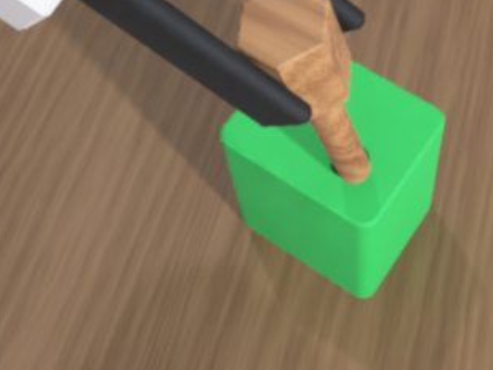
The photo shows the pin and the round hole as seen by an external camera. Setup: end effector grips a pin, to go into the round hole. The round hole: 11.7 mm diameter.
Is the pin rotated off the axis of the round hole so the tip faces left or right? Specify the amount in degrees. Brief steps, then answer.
Tip at (354, 168)
50 mm back along its center line: (316, 91)
If it were straight, that would be at (354, 75)
The difference has a component of 38.0 px left
At about 4.32 px/mm, that's 38.0 / 4.32 = 8.8 mm
Its rear end leans asin(8.8 / 50) = 10° that way, so its tip points right
Answer: 10 degrees right

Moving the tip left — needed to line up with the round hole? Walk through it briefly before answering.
Tip at (354, 168), round hole at (349, 160)
Gap along the axis ≈ 3.6 mm
Pushed straight in, it lands at (354, 174)
Its miss has a component of 5.1 px right
Scale that way ≈ 3.51 px/mm
Offset = 5.1 / 3.51 = 1.5 mm
Answer: yes

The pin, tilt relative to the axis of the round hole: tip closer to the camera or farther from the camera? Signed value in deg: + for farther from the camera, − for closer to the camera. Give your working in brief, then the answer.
Tip at (354, 168)
50 mm back along its center line: (316, 91)
If it were straight, that would be at (354, 75)
The difference has a component of 12.9 px closer to the camera
At about 3.7 px/mm, that's 12.9 / 3.7 = 3.5 mm
Its rear end leans asin(3.5 / 50) = 4° that way, so its tip points farther from the camera
Answer: 4

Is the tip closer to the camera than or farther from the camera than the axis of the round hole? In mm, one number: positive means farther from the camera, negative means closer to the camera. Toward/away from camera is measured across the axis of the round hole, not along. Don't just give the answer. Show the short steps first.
Tip at (354, 168), round hole at (349, 160)
Gap along the axis ≈ 3.6 mm
Pushed straight in, it lands at (354, 174)
Its miss has a component of 14.3 px closer to the camera
Scale that way ≈ 3.2 px/mm
Offset = 14.3 / 3.2 = 4.5 mm
Answer: -4.5

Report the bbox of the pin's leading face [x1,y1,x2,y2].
[340, 155, 369, 182]

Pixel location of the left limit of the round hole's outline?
(329, 160)

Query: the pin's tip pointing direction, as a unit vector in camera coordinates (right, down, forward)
[0.13, 0.49, 0.86]

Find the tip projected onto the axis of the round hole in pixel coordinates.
(349, 154)
